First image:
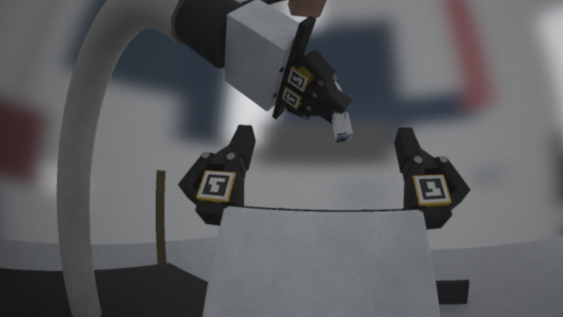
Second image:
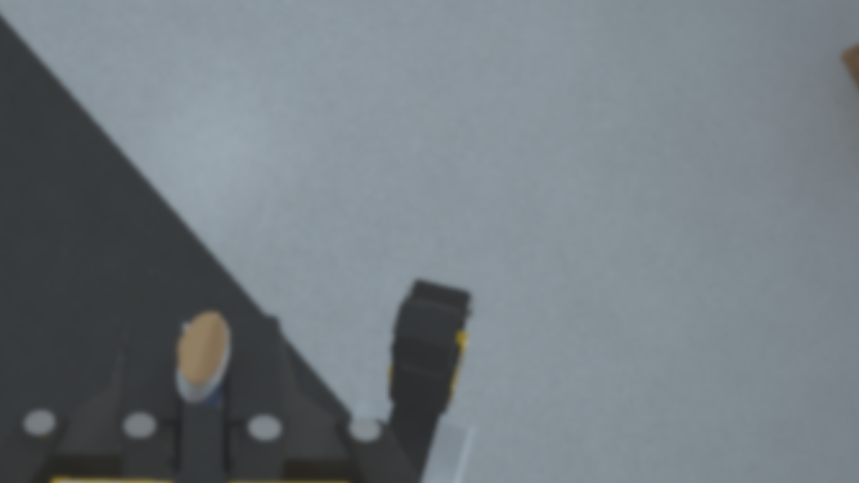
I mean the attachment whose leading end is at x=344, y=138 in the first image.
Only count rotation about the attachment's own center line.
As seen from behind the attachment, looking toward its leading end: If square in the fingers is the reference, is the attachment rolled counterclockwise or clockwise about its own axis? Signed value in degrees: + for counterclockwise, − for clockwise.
-17
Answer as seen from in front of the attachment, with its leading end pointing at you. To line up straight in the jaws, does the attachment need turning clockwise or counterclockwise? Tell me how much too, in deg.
Clockwise, 17 degrees
